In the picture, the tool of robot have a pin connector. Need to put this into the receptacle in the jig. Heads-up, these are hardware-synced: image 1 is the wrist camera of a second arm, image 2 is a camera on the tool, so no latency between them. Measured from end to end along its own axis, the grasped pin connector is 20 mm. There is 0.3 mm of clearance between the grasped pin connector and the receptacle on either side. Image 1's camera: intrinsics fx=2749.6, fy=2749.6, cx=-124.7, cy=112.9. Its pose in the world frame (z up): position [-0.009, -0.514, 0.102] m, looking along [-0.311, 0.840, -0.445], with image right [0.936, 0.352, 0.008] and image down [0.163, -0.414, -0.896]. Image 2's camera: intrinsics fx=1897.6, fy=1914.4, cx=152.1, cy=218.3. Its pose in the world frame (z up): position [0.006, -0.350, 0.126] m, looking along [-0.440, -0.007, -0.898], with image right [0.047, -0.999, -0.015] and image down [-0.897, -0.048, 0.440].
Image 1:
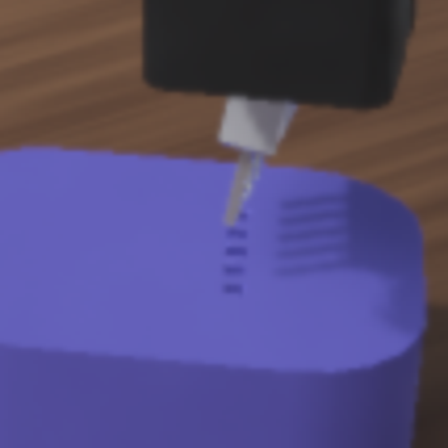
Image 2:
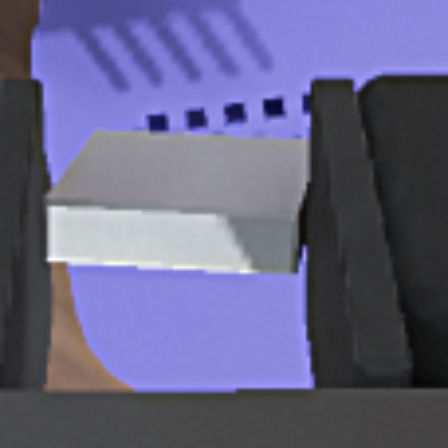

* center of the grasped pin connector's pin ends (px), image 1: (242, 198)
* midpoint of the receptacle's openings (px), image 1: (237, 250)
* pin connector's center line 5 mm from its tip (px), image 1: (259, 129)
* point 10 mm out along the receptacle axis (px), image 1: (247, 115)
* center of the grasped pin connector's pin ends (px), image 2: (219, 136)
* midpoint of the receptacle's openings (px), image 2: (234, 113)
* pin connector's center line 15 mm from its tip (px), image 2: (183, 209)
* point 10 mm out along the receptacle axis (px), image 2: (238, 179)
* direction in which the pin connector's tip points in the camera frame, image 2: [0.17, -0.31, 0.93]
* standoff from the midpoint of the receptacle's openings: 3 mm
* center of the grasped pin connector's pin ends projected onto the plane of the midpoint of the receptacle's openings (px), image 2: (218, 115)
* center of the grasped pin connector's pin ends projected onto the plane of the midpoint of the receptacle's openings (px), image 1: (238, 242)
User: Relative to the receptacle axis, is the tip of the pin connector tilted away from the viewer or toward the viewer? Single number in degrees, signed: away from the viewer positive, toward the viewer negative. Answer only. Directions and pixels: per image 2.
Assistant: +8
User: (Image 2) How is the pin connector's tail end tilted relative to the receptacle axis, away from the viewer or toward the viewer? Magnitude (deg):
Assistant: toward, 8 deg
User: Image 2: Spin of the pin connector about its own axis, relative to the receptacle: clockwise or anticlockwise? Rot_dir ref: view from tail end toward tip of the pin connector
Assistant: clockwise
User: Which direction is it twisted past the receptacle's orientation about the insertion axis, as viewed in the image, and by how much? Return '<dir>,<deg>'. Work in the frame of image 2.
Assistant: clockwise,8
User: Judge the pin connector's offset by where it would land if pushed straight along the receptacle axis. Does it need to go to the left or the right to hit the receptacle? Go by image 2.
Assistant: right
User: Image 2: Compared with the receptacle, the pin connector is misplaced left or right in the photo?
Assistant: Left
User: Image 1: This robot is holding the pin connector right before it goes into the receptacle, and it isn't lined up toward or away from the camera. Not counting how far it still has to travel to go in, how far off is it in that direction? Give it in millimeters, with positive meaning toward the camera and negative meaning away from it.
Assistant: -1 mm
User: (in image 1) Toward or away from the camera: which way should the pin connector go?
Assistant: Toward the camera
